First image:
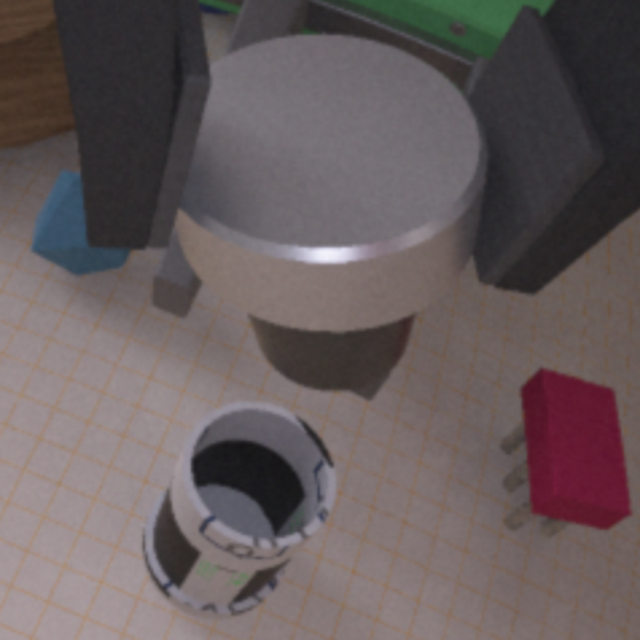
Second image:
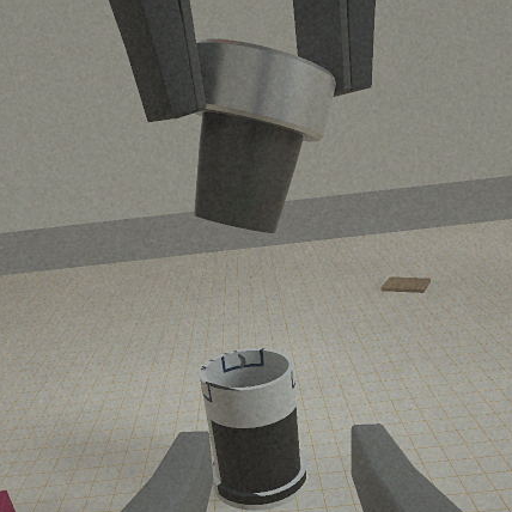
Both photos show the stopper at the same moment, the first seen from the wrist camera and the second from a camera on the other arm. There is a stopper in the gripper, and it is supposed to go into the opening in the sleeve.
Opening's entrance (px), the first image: (260, 471)
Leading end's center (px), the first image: (332, 323)
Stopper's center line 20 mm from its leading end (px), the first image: (328, 239)
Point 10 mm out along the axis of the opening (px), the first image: (274, 449)
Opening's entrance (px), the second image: (246, 367)
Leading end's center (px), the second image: (235, 223)
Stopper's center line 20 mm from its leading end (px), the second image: (249, 147)
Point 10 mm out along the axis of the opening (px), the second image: (243, 339)
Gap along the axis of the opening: 47 mm
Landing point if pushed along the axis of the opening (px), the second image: (252, 371)
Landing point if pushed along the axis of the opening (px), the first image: (257, 456)
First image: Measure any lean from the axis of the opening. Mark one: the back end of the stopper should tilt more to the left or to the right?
right
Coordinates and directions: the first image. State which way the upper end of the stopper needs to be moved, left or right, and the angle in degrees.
Right, 19 degrees
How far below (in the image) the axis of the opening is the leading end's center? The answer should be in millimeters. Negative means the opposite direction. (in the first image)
-3
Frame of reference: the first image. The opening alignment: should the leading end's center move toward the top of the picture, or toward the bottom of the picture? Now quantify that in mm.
3 mm down
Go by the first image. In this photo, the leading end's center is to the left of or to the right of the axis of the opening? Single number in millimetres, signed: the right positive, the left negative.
0
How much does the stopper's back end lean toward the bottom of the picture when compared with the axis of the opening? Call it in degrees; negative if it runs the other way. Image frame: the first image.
-1
